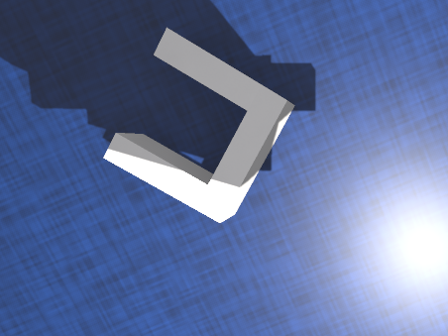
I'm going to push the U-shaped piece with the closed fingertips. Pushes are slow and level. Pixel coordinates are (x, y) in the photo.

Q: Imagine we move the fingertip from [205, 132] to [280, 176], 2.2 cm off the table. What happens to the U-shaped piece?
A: It slides along with almost no turn.
